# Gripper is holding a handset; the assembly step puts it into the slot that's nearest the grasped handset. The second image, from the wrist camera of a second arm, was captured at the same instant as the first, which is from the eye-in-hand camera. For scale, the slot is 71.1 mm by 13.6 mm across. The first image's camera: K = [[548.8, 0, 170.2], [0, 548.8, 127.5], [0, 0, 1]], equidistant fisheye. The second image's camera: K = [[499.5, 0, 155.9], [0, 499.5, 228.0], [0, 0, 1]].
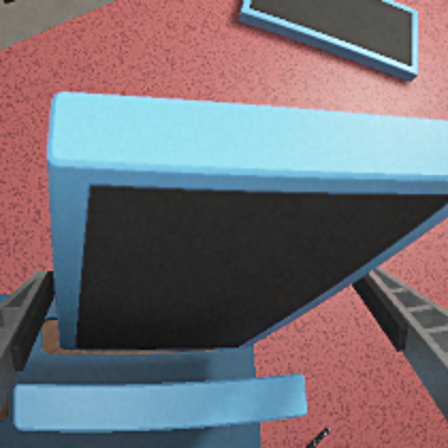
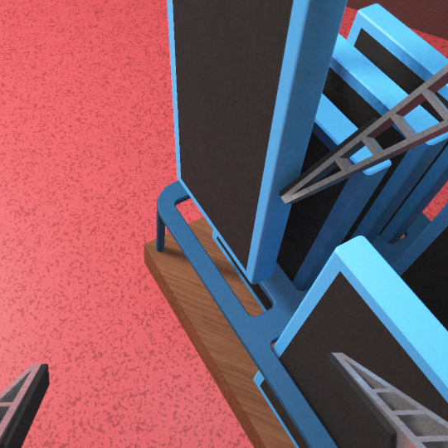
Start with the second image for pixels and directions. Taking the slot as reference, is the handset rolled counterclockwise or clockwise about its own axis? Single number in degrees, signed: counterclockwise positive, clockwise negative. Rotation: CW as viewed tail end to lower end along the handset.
-1

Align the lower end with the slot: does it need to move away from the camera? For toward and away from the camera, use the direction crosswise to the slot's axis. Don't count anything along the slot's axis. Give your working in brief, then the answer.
Lower end at (221, 222), slot at (222, 250)
Gap along the axis ≈ 14.1 mm
Pushed straight in, it lands at (218, 238)
Its miss has a component of 10.8 px away from the camera
Scale that way ≈ 1.77 px/mm
Offset = 10.8 / 1.77 = 6.1 mm
Answer: no

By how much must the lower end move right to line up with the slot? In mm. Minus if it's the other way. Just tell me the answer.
+3.1

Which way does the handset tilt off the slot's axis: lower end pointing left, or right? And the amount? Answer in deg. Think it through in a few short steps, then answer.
Lower end at (221, 222)
50 mm back along its center line: (226, 150)
If it were straight, that would be at (237, 151)
The difference has a component of 10.4 px left
At about 2.66 px/mm, that's 10.4 / 2.66 = 3.9 mm
Its tail end leans asin(3.9 / 50) = 4° that way, so its lower end points right
Answer: right, 4 degrees

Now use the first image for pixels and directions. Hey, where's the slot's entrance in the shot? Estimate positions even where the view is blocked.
(134, 336)

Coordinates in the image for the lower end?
(155, 336)

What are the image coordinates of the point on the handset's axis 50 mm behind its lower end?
(183, 303)

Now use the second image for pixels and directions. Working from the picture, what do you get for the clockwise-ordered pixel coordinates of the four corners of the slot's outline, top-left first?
(173, 202), (196, 191), (276, 304), (251, 318)

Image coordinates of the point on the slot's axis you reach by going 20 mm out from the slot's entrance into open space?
(227, 228)

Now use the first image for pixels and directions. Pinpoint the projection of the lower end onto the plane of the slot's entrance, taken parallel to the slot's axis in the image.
(151, 340)

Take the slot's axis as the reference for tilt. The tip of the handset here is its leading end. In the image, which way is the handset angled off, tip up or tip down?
Tip down

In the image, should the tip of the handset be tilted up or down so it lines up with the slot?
up
